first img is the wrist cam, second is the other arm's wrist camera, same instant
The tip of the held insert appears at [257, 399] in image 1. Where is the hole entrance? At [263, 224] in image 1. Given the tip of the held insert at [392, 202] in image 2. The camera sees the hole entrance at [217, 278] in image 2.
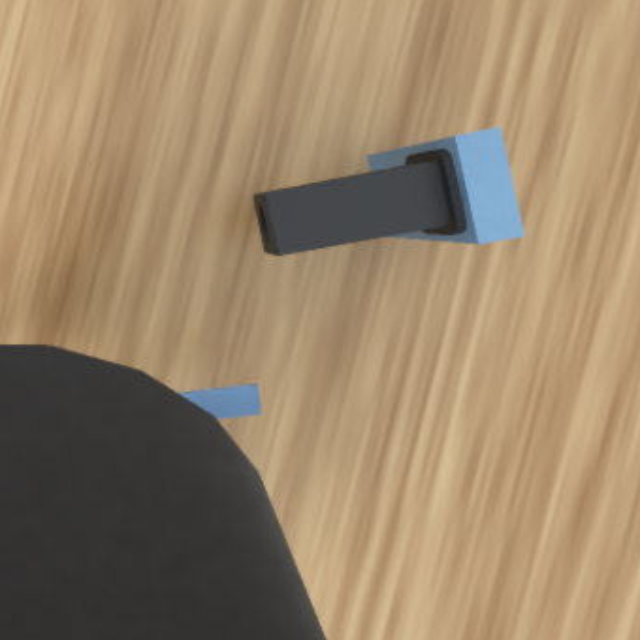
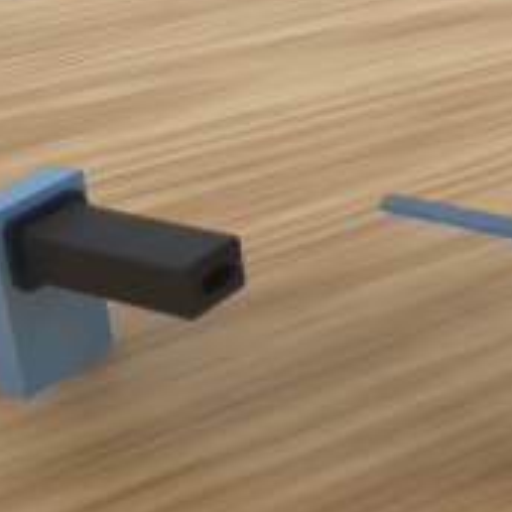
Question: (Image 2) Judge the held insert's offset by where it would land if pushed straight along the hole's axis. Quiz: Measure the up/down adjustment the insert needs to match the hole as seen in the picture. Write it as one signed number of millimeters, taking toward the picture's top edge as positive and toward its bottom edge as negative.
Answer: -17 mm
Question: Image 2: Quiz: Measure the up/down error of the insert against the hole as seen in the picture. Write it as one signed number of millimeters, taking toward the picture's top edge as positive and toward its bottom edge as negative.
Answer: +17 mm
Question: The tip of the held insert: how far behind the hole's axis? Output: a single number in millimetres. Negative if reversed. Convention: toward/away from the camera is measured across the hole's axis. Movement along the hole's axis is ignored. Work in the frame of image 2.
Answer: 32
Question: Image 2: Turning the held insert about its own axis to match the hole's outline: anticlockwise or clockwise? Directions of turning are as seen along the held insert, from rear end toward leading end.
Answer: anticlockwise
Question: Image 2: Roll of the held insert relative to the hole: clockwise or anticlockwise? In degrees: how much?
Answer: 21.6° clockwise
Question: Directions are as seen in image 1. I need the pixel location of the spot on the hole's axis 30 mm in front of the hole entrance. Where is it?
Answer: [123, 250]
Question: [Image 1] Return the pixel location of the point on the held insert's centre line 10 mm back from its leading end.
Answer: [209, 404]
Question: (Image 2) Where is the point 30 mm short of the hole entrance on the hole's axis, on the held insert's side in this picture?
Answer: [386, 317]
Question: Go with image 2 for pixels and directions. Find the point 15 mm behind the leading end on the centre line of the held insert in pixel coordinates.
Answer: [468, 218]
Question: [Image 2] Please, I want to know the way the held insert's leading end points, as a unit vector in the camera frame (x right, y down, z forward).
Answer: [-0.84, -0.19, 0.51]
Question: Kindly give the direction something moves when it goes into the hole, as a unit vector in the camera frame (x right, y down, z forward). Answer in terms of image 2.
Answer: [-0.86, -0.17, 0.48]
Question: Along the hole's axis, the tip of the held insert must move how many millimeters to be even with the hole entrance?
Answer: 8 mm
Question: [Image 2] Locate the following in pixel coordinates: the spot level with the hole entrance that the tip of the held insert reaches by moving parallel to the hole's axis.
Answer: [351, 195]
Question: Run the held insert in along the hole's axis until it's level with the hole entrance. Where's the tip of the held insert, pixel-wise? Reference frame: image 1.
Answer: [297, 392]
